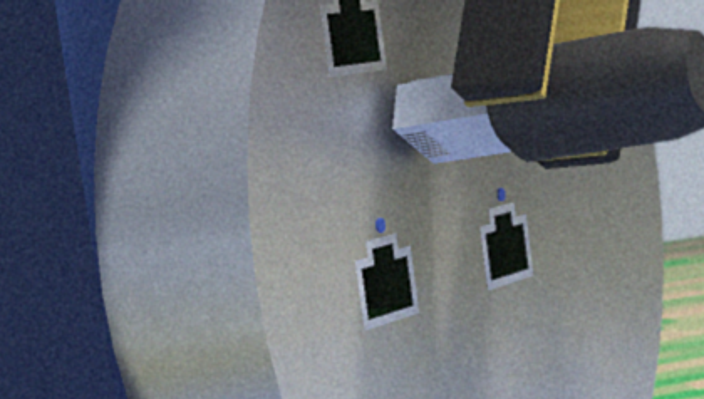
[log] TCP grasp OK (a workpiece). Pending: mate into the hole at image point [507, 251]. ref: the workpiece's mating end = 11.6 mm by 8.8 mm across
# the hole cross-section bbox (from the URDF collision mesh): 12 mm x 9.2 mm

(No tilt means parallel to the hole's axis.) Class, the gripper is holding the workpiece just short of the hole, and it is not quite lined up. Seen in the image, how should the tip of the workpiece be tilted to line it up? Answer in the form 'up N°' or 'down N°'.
up 2.1°
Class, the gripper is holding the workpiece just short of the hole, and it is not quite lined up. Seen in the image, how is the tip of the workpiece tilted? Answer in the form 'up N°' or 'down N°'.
down 2.1°
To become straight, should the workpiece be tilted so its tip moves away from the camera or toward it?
It should be tilted so its tip moves away from the camera.
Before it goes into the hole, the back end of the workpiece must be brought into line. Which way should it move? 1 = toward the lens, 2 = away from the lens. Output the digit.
1
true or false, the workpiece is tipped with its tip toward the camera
true
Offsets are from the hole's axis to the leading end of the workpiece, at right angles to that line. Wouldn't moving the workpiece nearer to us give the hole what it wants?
No
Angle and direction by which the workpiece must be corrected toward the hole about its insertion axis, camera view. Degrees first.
29.7° counterclockwise
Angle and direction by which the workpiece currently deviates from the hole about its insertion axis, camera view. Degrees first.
29.7° clockwise
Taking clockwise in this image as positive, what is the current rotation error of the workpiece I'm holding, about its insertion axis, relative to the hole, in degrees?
+29.7°
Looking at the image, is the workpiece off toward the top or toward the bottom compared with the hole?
It's off toward the top of the image.
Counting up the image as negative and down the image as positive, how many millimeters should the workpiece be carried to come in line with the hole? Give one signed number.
+19 mm
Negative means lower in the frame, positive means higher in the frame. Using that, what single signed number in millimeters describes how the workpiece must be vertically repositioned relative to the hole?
-19 mm
